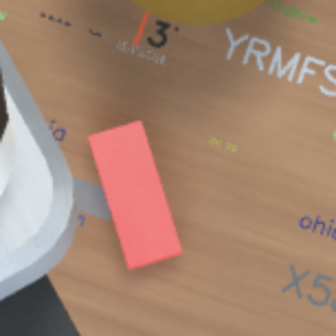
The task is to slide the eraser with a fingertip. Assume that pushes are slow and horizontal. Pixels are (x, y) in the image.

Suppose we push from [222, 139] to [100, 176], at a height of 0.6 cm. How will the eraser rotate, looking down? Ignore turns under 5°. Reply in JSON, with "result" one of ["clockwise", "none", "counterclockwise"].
{"result": "counterclockwise"}
